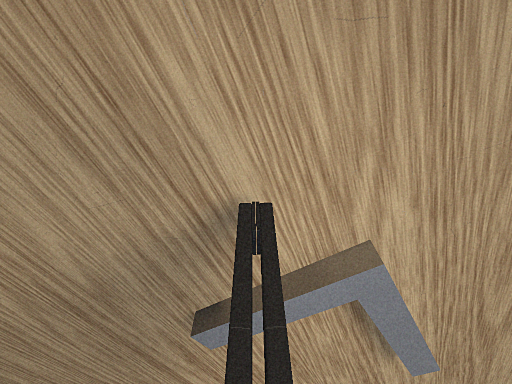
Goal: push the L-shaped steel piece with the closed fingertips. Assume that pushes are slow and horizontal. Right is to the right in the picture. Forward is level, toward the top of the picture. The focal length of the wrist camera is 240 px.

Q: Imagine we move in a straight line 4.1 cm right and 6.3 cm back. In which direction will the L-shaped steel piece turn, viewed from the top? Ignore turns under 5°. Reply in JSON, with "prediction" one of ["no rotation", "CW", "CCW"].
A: {"prediction": "no rotation"}

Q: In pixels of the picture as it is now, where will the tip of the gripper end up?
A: (326, 297)
